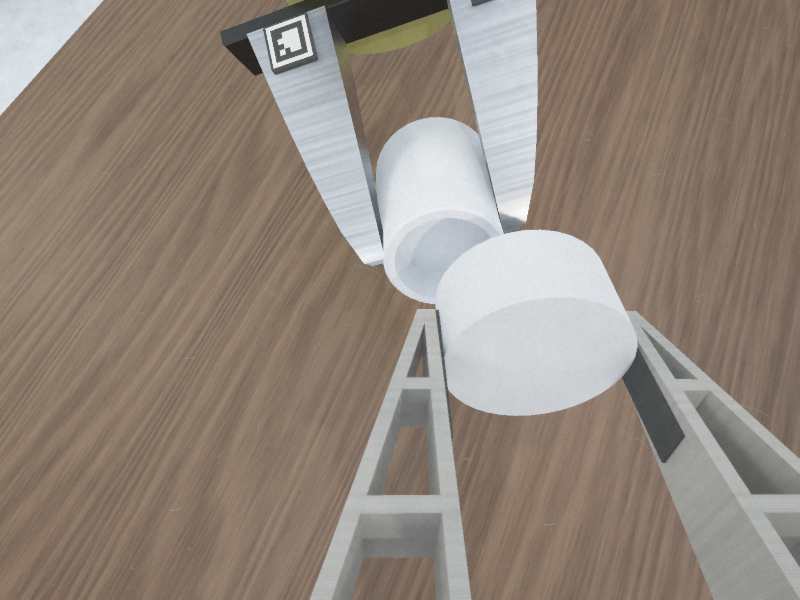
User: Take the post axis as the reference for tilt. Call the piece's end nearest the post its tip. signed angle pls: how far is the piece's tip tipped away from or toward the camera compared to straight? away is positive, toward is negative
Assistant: -2°

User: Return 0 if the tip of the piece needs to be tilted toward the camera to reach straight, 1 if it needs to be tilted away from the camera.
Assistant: 1

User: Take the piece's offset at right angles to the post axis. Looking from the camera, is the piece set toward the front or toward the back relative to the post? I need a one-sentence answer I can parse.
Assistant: It is set toward the front.

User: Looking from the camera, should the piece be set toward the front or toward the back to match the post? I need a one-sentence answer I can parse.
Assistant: It should be set toward the back.

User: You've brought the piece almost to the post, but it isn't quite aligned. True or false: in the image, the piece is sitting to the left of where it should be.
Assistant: False
